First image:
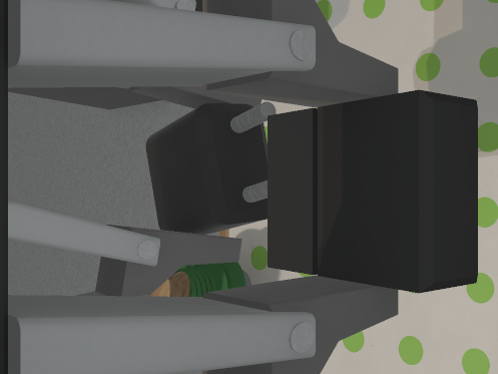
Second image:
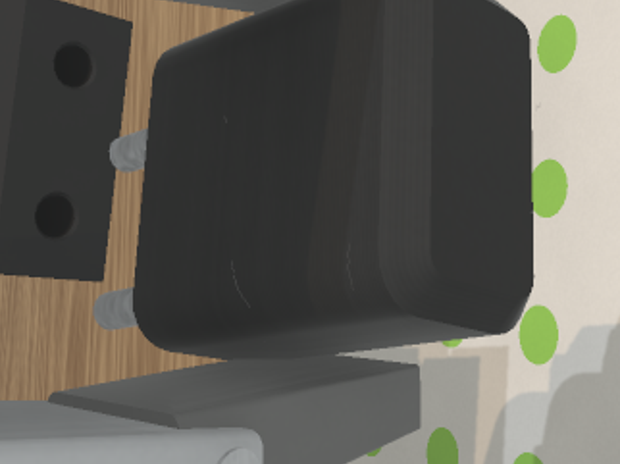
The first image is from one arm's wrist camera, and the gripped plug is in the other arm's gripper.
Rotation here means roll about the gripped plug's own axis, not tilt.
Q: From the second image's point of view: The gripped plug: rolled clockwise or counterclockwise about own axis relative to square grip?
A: clockwise

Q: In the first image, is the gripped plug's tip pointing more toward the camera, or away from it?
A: toward

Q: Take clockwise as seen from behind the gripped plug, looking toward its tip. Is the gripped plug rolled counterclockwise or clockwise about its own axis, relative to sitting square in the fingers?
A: clockwise
